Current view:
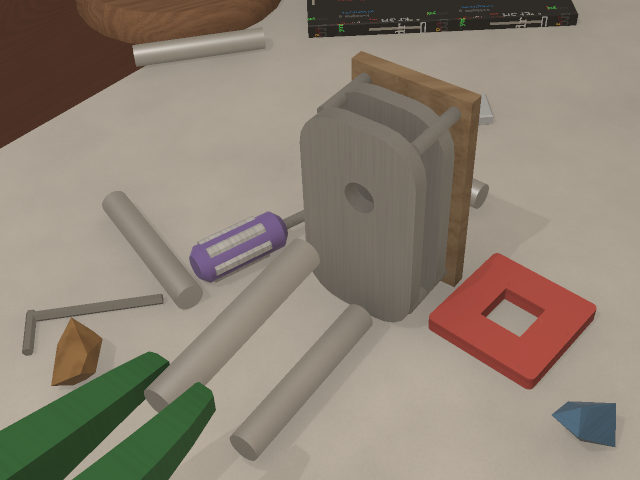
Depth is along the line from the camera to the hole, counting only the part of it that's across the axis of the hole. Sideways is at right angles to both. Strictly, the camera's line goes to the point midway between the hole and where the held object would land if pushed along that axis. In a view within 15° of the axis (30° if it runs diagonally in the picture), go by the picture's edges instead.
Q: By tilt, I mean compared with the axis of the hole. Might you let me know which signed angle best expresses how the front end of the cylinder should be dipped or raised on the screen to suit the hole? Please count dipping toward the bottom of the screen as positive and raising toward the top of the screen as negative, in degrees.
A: +3°
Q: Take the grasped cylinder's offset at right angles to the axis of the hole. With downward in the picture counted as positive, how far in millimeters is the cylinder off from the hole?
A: +1.2 mm
